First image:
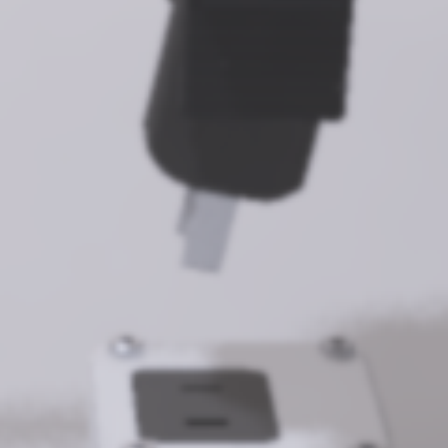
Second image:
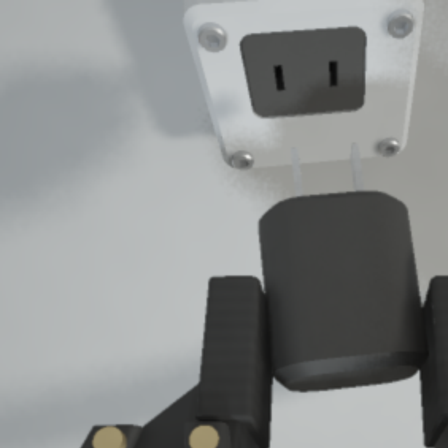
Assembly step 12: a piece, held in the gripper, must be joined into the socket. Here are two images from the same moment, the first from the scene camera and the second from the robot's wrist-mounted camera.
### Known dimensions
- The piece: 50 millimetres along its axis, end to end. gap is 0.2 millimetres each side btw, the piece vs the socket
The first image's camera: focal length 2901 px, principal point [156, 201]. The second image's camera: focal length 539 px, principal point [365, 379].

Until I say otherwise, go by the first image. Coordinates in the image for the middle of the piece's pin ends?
[196, 253]
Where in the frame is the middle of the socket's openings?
[204, 404]
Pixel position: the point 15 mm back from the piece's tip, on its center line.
[219, 165]
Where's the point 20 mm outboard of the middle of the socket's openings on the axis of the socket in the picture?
[208, 288]
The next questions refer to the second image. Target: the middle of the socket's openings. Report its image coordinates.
[306, 76]
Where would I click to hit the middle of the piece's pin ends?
[324, 153]
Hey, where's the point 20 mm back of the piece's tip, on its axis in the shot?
[335, 240]
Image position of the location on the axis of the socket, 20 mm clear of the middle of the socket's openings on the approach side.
[315, 141]
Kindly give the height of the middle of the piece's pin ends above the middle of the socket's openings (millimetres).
25 mm
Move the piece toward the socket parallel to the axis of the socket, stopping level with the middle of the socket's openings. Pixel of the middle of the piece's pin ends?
[311, 68]
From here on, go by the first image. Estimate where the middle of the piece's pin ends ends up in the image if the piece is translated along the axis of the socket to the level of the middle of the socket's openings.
[190, 401]
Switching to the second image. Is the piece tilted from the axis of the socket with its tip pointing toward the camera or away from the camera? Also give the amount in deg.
toward, 11°
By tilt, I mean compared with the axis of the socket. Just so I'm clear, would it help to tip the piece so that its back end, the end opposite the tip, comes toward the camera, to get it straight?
Yes
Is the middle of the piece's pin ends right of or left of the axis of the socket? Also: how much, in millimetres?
right, 2 mm
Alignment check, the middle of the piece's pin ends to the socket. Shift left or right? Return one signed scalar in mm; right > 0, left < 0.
-2
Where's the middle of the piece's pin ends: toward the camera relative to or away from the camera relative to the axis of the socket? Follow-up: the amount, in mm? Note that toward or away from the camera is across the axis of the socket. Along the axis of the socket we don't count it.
toward, 2 mm
